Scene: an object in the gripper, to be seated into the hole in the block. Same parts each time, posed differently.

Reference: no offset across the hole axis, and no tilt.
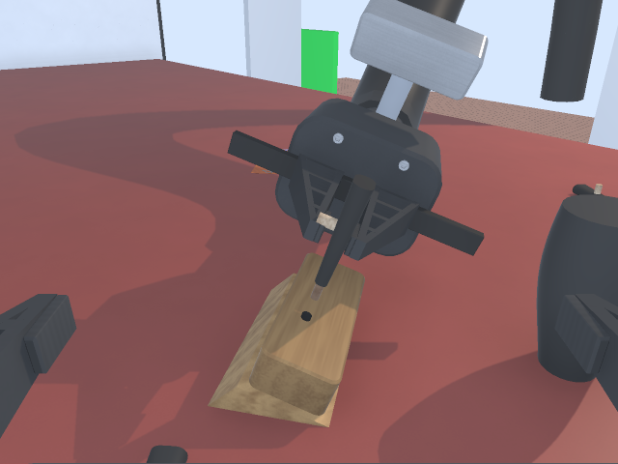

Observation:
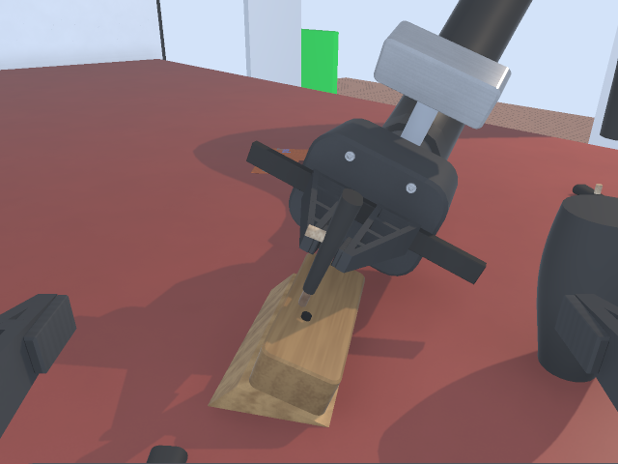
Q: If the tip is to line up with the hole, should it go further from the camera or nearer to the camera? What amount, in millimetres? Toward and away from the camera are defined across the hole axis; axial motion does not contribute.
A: 4 mm nearer

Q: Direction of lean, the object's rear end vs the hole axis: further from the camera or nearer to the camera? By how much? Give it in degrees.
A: 1 deg nearer

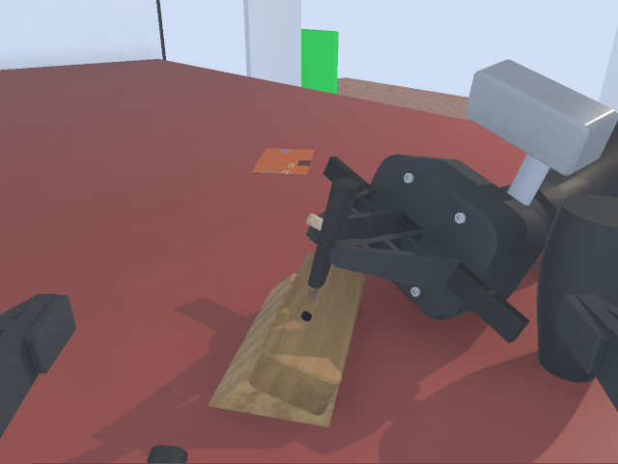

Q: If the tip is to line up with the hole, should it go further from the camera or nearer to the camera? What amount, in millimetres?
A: 3 mm nearer

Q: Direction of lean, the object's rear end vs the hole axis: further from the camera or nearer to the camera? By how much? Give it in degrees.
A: 0 deg

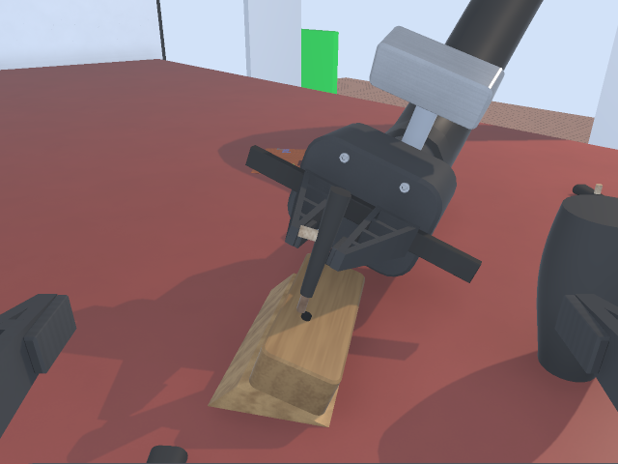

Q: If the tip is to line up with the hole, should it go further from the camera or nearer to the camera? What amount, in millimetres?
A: 2 mm nearer

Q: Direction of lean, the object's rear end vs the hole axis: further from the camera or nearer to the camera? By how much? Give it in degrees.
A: 10 deg further

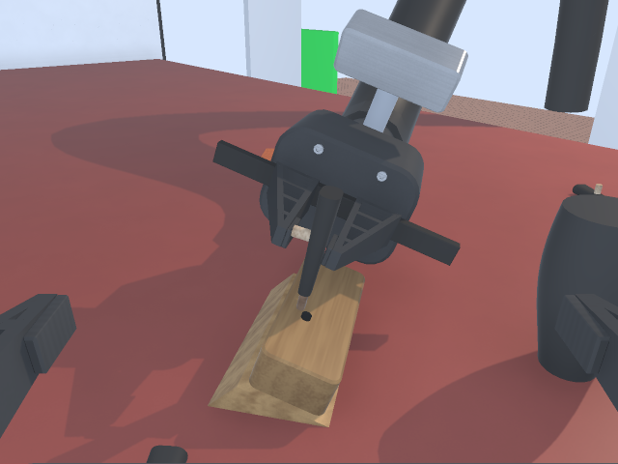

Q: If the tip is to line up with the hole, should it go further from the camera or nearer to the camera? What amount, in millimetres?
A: 2 mm nearer

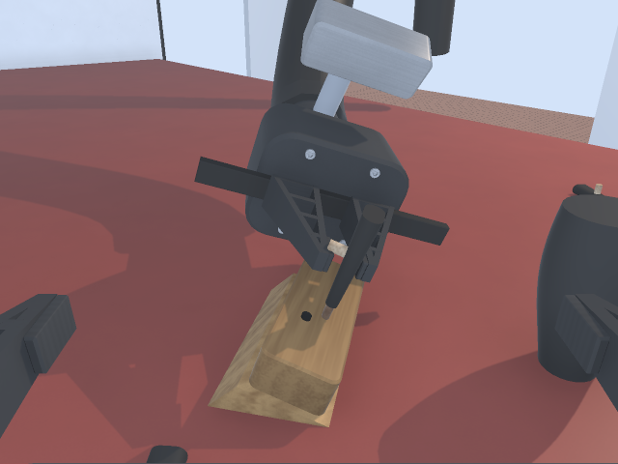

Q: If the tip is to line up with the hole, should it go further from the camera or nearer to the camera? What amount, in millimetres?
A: 5 mm nearer

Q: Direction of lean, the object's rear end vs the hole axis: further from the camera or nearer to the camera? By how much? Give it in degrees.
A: 5 deg nearer

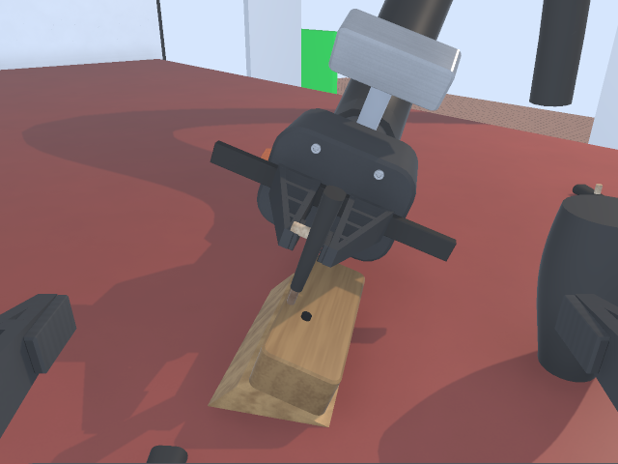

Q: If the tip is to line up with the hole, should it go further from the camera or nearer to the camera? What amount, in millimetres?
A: 5 mm nearer

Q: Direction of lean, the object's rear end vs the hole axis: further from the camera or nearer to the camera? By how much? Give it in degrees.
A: 0 deg

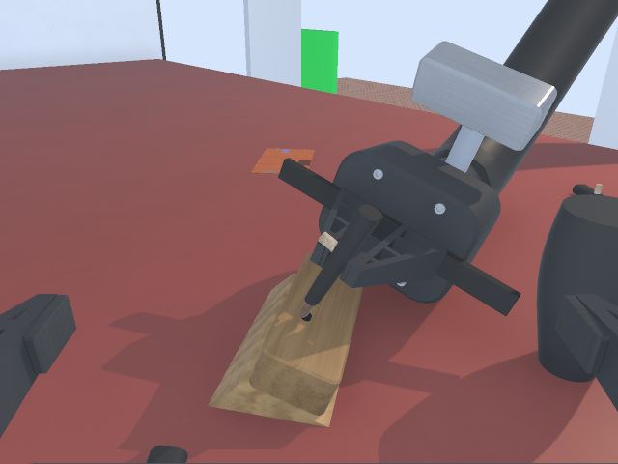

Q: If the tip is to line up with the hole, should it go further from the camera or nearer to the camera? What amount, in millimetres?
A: 3 mm further
